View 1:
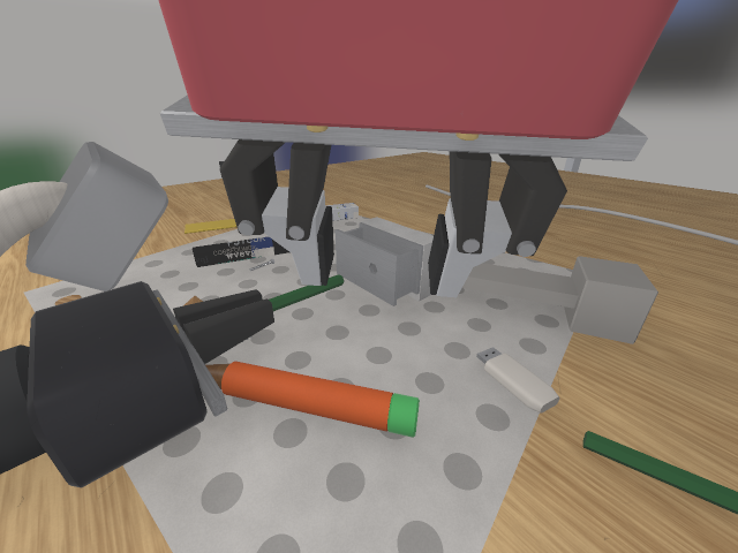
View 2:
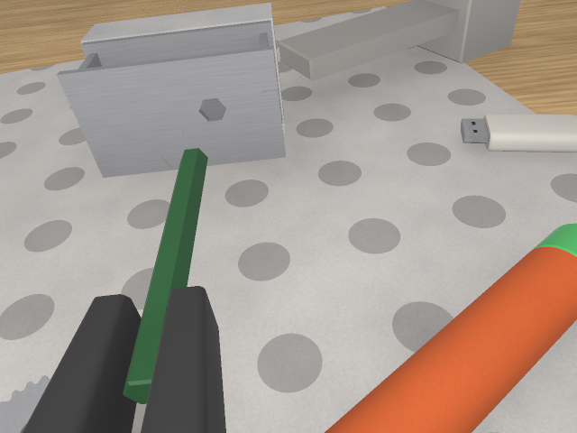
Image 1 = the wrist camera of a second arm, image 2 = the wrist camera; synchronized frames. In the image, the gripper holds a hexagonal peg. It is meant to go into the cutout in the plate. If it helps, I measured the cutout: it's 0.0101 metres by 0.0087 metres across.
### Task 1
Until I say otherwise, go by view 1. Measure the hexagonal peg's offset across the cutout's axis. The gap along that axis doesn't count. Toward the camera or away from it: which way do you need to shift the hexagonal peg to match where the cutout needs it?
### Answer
Toward

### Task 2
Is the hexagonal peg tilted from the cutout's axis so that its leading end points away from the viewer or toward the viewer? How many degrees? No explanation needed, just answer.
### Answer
1° away

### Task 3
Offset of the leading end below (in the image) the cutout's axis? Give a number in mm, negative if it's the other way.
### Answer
-1

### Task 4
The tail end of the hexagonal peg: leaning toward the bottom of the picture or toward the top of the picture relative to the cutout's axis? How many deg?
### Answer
1° up

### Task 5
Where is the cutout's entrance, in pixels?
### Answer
(373, 268)

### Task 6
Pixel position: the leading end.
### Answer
(341, 279)

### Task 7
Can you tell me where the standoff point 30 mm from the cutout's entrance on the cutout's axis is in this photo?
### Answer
(343, 280)

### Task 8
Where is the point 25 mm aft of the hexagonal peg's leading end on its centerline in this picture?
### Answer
(313, 289)

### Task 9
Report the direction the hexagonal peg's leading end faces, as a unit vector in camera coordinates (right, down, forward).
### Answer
[0.76, -0.27, 0.59]

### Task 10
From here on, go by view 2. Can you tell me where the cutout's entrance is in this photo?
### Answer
(212, 109)

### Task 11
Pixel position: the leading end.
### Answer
(194, 158)

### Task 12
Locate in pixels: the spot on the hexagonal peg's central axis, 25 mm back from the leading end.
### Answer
(184, 207)

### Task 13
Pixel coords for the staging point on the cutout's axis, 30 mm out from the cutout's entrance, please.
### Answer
(205, 155)

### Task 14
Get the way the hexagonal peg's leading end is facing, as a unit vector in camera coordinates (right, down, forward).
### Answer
[-0.05, -0.63, 0.77]

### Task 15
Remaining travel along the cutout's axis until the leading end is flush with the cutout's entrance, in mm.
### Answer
29 mm

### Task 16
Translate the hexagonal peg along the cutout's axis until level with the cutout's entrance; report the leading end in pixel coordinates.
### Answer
(203, 113)

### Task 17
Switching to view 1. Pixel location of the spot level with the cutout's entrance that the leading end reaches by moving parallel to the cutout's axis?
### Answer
(369, 268)

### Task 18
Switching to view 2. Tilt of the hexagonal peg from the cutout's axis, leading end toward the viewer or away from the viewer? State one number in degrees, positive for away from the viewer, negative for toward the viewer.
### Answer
1
